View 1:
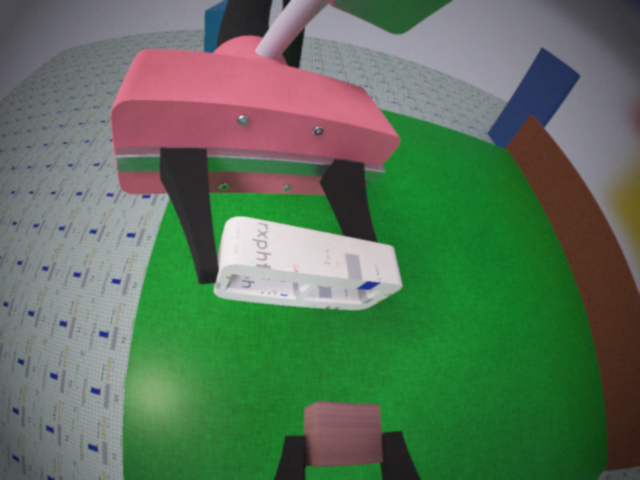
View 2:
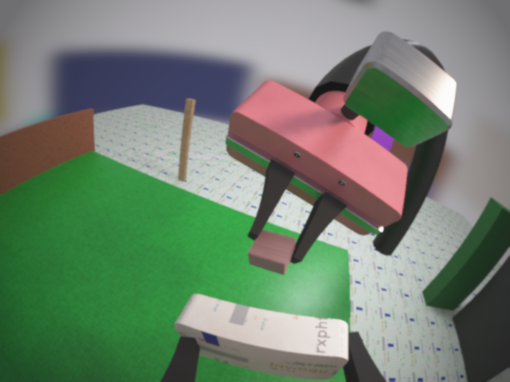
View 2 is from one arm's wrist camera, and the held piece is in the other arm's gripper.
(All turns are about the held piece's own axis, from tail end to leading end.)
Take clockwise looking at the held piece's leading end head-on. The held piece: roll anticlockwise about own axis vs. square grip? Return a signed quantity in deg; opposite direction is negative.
+25
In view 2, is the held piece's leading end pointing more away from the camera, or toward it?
toward
